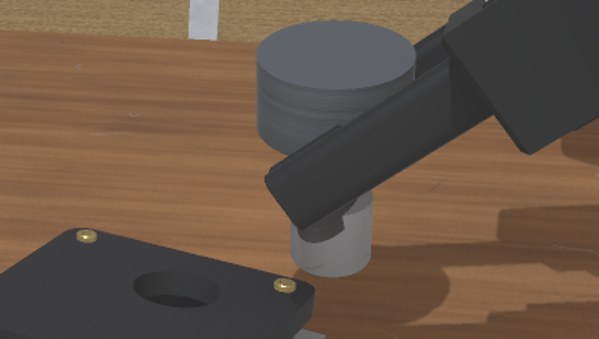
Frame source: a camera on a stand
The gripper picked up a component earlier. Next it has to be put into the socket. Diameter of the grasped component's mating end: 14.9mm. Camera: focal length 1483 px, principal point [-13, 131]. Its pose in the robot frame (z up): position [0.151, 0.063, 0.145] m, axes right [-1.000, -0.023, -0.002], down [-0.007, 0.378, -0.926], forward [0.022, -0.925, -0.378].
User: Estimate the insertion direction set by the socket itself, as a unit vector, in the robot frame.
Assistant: [0.04, 0.07, -1.00]
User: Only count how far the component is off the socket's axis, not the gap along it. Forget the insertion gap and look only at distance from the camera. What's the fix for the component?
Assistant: Move it toward the camera.
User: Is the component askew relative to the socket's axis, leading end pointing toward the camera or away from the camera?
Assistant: Away
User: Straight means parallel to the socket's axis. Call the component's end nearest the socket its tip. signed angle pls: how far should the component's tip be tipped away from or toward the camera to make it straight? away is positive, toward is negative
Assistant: -12.2°
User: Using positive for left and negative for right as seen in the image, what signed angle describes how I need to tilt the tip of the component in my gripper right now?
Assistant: 5.1°
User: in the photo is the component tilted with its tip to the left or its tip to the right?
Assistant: right
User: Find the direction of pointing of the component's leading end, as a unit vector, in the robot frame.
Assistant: [-0.09, -0.12, -0.99]
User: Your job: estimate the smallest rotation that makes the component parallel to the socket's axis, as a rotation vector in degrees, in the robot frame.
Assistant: [11, -7, 0]
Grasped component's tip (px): [330, 255]
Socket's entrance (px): [177, 288]
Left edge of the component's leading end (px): [292, 254]
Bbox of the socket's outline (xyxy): [132, 270, 222, 307]
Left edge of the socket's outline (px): [132, 283]
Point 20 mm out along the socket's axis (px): [186, 188]
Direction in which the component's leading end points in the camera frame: [0.09, 0.87, 0.48]
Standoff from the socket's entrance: 5.5 mm
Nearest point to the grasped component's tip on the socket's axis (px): [179, 261]
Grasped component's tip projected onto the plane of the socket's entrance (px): [327, 282]
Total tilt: 13.2 degrees
